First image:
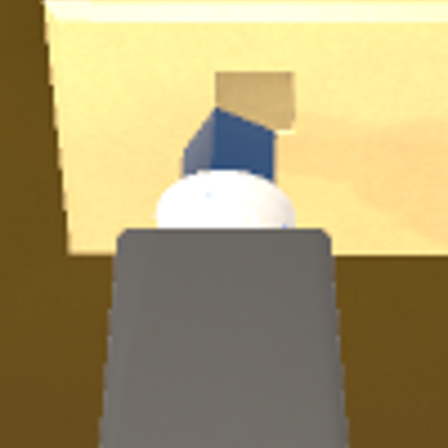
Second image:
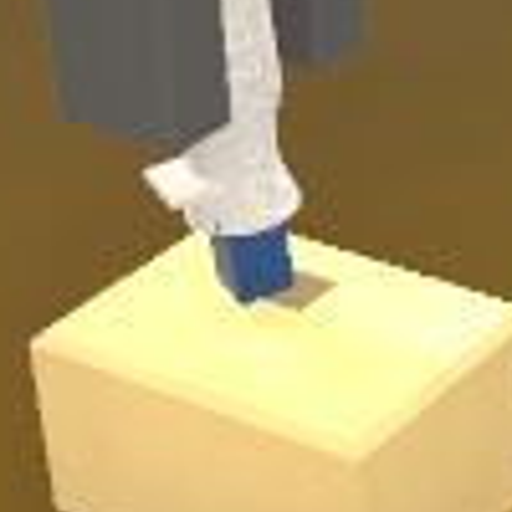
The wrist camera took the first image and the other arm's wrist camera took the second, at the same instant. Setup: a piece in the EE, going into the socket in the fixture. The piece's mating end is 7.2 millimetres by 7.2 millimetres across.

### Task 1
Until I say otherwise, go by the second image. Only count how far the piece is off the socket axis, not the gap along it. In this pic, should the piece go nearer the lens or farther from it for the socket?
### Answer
Farther

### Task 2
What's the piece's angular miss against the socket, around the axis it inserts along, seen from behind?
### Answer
28 degrees clockwise

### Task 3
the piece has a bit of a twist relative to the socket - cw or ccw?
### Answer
cw

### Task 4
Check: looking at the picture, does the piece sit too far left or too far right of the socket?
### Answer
Too far left

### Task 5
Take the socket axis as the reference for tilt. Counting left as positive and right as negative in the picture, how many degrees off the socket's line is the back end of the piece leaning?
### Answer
4°

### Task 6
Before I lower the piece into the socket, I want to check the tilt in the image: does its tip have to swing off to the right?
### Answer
No

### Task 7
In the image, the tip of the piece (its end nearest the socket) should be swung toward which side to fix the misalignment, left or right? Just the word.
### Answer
left

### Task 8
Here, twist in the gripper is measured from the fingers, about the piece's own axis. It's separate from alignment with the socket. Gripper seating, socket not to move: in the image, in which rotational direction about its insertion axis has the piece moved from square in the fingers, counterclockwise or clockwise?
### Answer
Clockwise

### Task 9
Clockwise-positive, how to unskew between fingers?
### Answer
-28°
